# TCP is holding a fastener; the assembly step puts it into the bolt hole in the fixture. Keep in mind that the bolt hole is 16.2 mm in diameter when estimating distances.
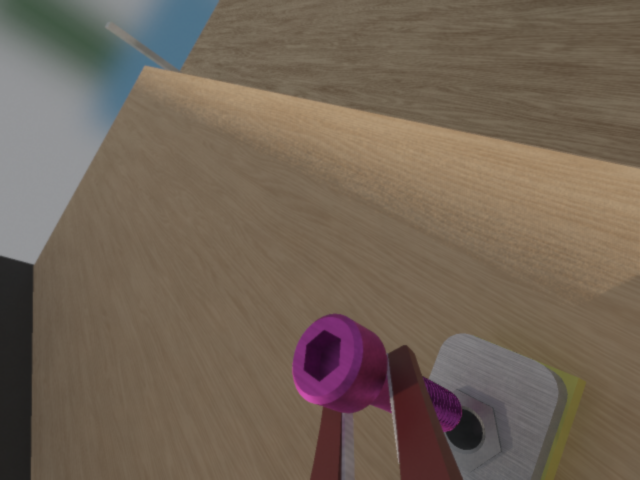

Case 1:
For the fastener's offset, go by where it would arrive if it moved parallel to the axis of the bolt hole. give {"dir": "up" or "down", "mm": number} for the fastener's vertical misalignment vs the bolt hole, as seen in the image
{"dir": "up", "mm": 7.8}

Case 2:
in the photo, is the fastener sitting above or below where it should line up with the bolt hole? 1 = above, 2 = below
1

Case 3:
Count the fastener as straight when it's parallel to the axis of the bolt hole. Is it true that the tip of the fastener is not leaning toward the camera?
No

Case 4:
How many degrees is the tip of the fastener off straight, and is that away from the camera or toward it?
4.3°, toward the camera

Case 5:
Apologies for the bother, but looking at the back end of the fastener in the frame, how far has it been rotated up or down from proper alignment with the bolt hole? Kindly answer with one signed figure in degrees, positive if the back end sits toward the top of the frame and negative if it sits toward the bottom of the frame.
+11.4°

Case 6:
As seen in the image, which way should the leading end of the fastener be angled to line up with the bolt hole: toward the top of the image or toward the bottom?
top
